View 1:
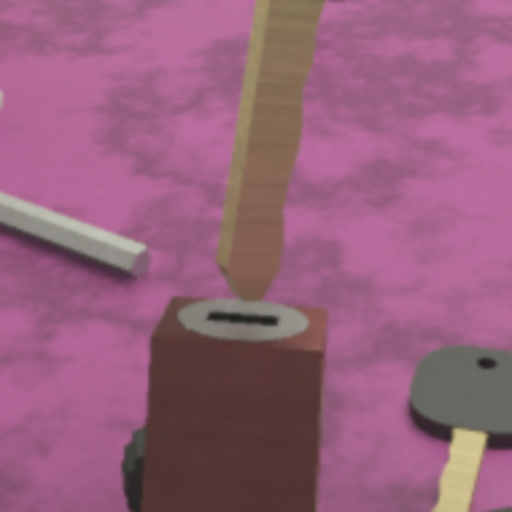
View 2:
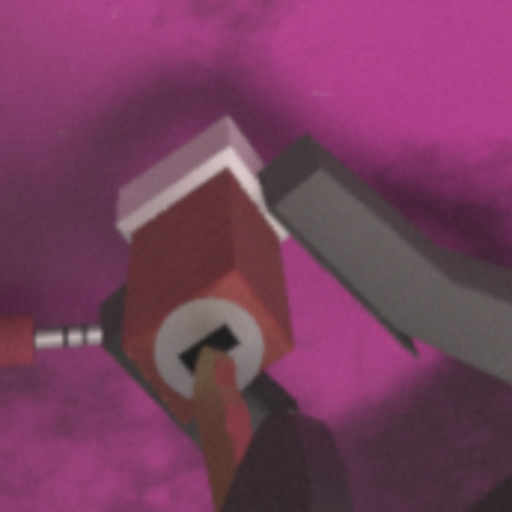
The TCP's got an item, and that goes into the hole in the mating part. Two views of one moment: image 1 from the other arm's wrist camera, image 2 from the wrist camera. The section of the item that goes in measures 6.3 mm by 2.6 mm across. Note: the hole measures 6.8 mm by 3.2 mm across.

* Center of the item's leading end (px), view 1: (246, 296)
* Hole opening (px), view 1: (243, 319)
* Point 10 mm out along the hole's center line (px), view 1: (248, 213)
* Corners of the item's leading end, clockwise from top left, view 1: (231, 291), (248, 292), (261, 301), (243, 301)
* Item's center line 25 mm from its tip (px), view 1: (287, 34)
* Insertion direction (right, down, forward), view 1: [-0.05, 1.00, 0.01]
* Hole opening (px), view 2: (209, 349)
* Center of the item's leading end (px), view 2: (210, 358)
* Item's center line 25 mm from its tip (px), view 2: (238, 480)
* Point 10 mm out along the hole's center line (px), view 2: (210, 398)
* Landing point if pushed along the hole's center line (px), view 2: (210, 348)
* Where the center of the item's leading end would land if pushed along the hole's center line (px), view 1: (245, 319)
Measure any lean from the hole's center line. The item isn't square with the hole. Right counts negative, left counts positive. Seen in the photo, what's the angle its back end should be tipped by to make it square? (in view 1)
6°
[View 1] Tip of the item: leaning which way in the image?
Left
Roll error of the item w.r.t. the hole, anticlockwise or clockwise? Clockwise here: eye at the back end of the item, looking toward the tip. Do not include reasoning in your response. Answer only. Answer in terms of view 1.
Anticlockwise
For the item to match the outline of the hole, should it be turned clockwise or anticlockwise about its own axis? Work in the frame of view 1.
Clockwise
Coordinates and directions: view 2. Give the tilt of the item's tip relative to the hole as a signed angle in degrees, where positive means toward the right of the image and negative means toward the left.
-5°
